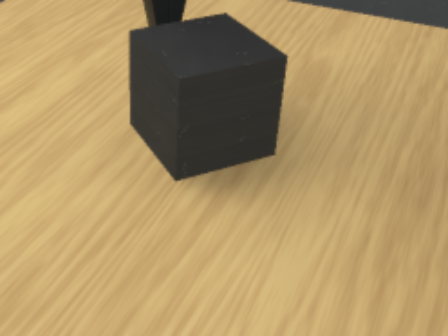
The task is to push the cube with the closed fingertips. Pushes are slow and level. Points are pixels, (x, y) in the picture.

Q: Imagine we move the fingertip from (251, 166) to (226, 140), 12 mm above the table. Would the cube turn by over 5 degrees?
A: No.
